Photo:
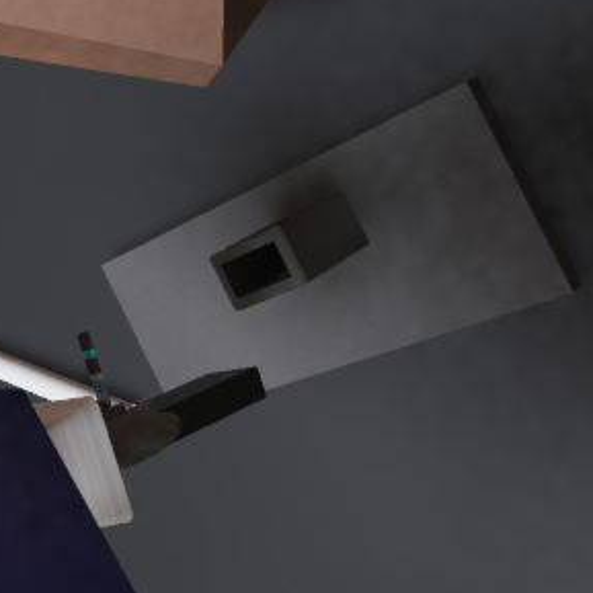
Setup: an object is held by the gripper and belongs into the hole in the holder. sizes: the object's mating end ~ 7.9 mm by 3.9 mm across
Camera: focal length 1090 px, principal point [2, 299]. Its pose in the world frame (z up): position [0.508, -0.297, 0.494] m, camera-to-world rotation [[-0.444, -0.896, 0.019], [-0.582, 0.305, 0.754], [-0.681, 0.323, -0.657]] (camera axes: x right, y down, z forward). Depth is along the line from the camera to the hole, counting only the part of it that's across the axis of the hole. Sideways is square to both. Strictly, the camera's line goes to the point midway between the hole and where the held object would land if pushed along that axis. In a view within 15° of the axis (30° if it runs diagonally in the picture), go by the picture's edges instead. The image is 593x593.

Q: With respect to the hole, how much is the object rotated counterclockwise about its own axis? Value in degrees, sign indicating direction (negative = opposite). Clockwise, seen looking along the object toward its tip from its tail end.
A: -7.2
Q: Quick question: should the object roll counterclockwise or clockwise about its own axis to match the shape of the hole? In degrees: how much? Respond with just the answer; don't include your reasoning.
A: 7.2° counterclockwise
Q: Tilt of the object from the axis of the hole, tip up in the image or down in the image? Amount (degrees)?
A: 6.6° down
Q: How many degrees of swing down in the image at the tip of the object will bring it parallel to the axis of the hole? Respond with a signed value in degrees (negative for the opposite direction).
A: -6.6
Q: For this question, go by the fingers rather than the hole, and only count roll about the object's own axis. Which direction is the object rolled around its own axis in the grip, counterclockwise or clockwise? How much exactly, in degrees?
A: 28.0° counterclockwise
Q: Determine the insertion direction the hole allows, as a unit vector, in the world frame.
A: [0.00, 0.00, -1.00]
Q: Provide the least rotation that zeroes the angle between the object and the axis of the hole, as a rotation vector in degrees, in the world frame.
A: [5, -6, 0]
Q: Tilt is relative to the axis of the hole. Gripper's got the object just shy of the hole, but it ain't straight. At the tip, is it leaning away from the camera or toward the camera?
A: Toward
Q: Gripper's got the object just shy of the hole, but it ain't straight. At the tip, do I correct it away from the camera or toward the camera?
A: Away
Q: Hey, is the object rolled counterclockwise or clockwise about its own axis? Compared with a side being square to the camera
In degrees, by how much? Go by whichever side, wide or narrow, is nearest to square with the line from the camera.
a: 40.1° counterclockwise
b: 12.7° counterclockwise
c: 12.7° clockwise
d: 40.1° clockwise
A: c
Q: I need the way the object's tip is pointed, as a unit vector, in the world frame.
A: [-0.10, -0.08, -0.99]
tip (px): [238, 384]
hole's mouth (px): [255, 270]
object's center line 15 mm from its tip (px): [152, 424]
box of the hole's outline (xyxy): [220, 240, 291, 299]
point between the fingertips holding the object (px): [2, 472]
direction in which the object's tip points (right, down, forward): [0.77, -0.25, 0.59]
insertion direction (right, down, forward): [0.68, -0.32, 0.66]
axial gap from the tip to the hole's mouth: 1.1 cm
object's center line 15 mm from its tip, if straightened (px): [165, 434]
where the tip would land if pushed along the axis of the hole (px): [285, 351]
